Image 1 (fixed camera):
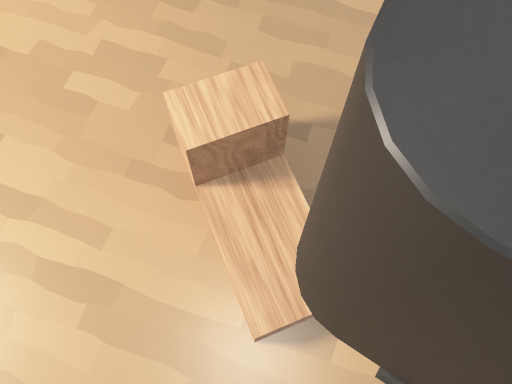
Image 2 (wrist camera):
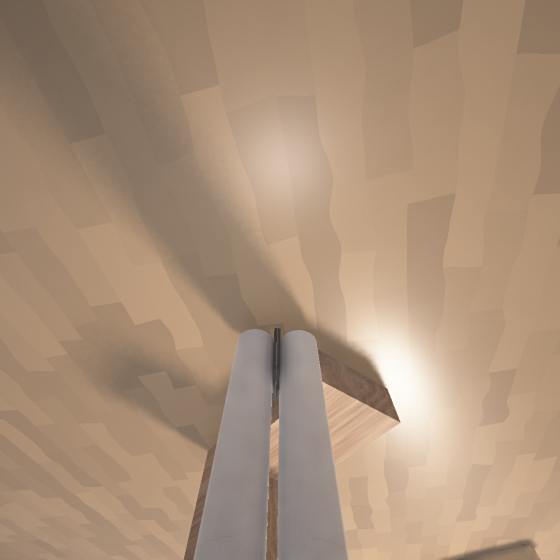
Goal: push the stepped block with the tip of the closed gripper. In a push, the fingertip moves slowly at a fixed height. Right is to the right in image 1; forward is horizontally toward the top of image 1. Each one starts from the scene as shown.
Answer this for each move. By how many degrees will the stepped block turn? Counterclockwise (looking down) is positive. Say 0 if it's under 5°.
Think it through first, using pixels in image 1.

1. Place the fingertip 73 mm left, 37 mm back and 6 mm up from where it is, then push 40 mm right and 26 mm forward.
Center of mass: (247, 185)
Path: (193, 376) to (303, 303)
Looking along the push, its line passes 51 mm right of the center of mass.
Pushing on the right turns it counterclockwise.
Answer: 30

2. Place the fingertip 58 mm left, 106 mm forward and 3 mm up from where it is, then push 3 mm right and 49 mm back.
Center of mass: (247, 185)
Path: (240, 59) to (246, 148)
Looking along the push, its line passes 1 mm left of the center of mass.
That leaves almost no lever to turn it.
Answer: 0
